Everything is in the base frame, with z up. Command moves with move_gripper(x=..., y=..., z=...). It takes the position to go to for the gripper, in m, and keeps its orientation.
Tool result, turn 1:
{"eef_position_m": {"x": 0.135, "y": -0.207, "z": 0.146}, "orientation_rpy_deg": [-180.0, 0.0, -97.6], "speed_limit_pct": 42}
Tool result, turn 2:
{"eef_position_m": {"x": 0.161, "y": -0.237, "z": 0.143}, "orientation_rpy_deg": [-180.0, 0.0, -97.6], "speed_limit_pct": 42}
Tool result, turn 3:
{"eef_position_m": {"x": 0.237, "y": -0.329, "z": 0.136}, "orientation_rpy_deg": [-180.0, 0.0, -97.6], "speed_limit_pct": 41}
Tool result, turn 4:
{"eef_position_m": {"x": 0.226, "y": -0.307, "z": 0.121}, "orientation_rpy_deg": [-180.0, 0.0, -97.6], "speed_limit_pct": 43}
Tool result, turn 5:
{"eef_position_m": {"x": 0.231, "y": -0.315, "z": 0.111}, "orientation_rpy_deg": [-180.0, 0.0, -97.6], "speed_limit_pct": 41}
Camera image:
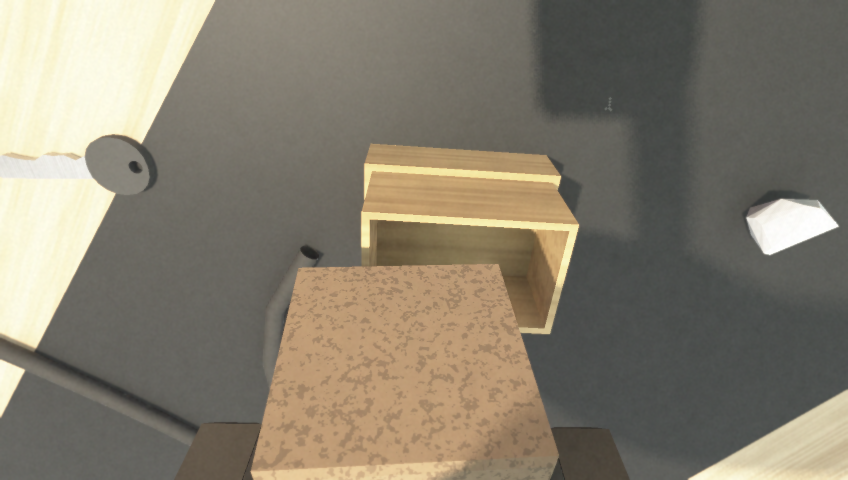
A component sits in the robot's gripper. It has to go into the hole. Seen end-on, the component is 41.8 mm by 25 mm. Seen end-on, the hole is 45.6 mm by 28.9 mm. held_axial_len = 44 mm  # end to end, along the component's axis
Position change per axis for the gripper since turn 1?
{"x": 0.096, "y": -0.108, "z": -0.035}
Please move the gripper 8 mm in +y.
move_gripper(x=0.231, y=-0.307, z=0.111)
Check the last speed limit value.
41%
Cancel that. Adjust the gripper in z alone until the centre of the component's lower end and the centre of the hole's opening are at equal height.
move_gripper(x=0.231, y=-0.315, z=0.102)
